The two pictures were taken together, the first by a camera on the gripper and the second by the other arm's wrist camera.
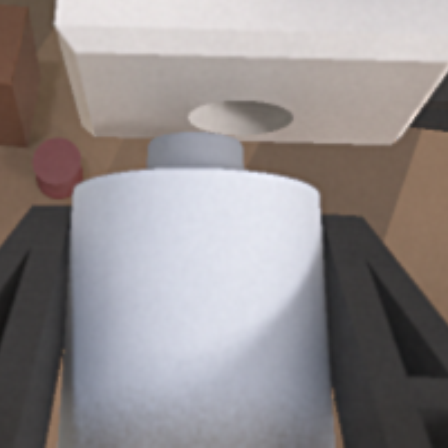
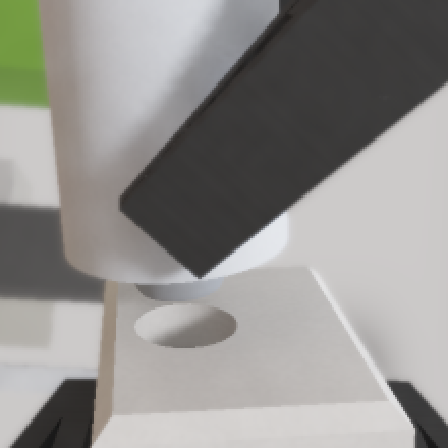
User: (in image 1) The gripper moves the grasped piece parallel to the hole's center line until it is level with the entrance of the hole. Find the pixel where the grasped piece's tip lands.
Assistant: (195, 118)
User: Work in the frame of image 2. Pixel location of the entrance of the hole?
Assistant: (186, 324)
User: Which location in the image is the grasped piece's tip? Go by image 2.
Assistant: (179, 284)
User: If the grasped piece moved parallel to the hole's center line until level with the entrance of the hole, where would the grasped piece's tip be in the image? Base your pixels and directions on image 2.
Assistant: (180, 306)
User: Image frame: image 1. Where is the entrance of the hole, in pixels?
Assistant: (240, 118)
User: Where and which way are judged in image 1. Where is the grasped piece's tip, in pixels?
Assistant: (195, 143)
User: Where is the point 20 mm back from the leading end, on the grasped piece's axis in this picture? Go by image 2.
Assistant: (167, 118)
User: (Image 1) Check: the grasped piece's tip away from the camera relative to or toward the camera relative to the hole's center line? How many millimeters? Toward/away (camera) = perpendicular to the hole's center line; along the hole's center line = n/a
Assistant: 0.1 mm away
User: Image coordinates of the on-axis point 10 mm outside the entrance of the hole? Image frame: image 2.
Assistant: (185, 240)
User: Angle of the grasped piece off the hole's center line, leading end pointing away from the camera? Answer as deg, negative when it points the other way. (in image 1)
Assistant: -3
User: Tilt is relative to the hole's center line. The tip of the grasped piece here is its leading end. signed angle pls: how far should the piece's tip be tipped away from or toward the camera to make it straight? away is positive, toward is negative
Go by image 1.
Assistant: +3°
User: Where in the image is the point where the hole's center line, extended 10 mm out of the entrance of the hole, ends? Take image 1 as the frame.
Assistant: (242, 210)
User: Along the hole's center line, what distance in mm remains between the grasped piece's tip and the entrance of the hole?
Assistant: 2.9 mm
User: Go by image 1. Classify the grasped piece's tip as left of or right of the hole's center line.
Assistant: left
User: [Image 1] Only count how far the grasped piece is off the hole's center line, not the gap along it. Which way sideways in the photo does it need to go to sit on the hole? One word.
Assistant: right
